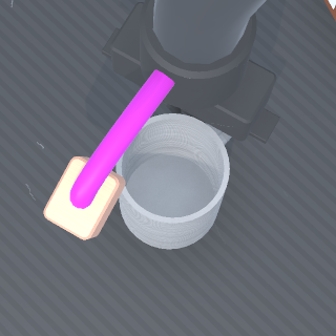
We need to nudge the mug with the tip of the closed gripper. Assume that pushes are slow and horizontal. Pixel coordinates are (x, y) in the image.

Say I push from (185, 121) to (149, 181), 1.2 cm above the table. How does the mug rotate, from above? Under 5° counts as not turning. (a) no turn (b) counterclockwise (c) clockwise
b
